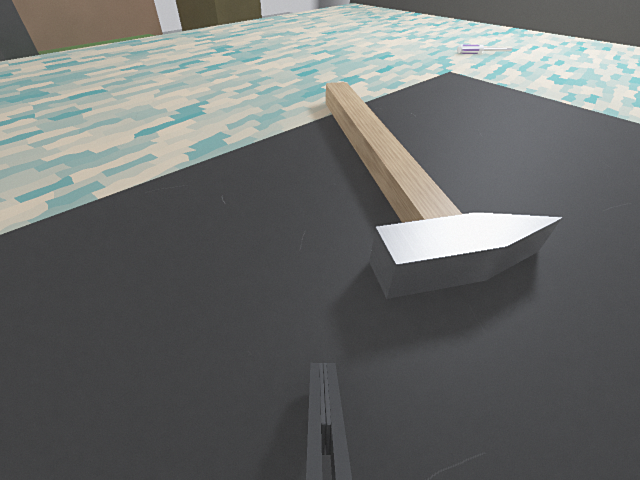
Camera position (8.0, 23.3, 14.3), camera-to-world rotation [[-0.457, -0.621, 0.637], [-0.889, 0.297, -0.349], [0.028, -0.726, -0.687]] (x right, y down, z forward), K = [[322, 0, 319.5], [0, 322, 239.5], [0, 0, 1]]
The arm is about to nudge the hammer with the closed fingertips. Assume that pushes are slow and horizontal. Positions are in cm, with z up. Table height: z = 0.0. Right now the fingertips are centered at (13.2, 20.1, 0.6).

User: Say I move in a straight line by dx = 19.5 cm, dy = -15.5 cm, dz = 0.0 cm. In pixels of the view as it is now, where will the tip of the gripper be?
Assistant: (370, 128)

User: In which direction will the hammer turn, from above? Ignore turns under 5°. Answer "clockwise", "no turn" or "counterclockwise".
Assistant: clockwise
